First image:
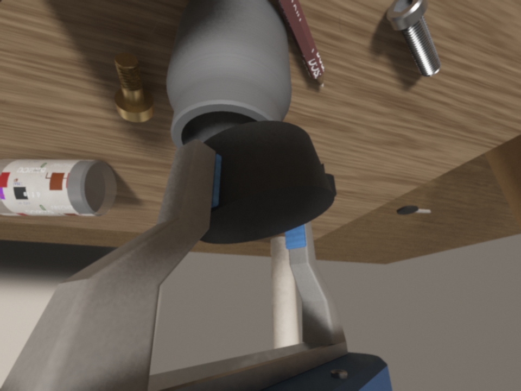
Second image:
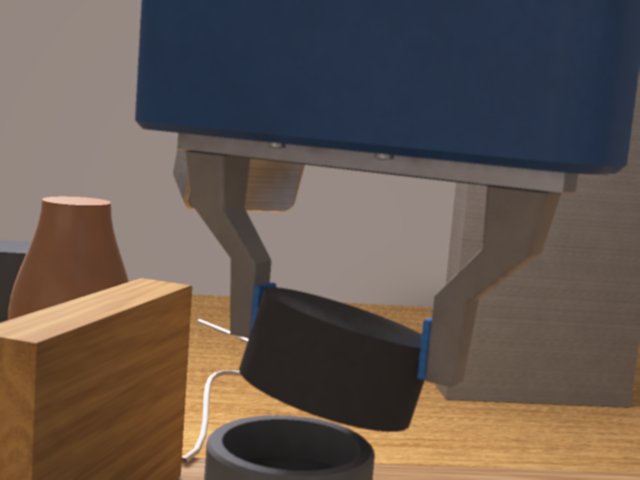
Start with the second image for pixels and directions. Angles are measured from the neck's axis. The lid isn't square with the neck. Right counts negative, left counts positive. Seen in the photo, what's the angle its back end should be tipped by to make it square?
13°
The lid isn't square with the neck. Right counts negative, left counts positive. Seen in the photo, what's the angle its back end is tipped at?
-13°
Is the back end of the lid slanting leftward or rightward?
It slants rightward.
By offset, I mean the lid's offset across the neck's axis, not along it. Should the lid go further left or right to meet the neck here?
left
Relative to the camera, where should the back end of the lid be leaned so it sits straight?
Toward the camera
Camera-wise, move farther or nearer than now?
Nearer
